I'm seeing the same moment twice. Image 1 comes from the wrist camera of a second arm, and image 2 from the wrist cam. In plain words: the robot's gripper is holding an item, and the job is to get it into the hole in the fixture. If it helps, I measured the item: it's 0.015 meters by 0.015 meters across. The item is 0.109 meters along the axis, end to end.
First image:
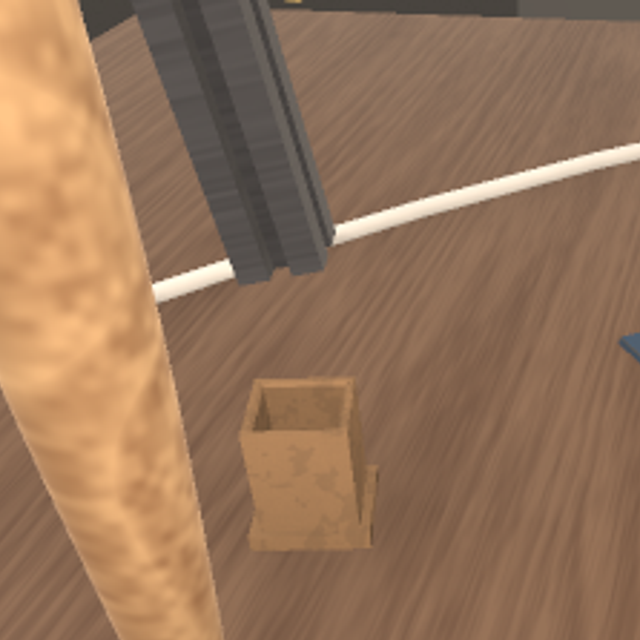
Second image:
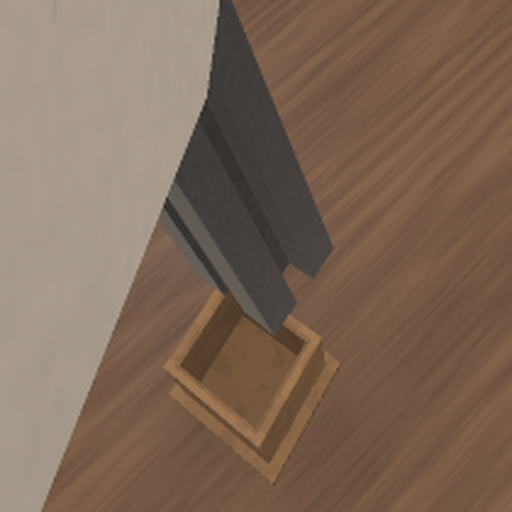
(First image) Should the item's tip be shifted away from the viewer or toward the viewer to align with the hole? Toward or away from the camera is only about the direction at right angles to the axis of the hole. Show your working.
The first image: bottom at (288, 258), hole at (299, 405)
The second image: bottom at (264, 261), hole at (242, 352)
Let g be the gap along the axis, d the offset away from the first image's camera, and s the offset to the right in the first image
s ≈ 2.3 mm
In the first image it looks 24.3 mm out along the axis: 0.86 g + 0.5 d = 24.3
In the second image it looks 8.8 mm across the axis (right is positive): 0.78 d + 0.63 s = 8.8
Solving: g = 22.8 mm, d = 9.4 mm
Final answer: toward
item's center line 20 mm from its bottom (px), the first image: (247, 135)
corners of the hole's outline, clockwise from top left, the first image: (263, 384), (344, 382), (337, 427), (251, 429)
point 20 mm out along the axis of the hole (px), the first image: (281, 299)
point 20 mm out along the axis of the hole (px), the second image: (227, 322)
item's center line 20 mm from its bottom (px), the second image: (229, 200)
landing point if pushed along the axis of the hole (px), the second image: (275, 302)
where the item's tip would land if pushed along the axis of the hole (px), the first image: (307, 377)
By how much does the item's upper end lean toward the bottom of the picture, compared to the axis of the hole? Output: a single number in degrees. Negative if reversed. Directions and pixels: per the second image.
-6
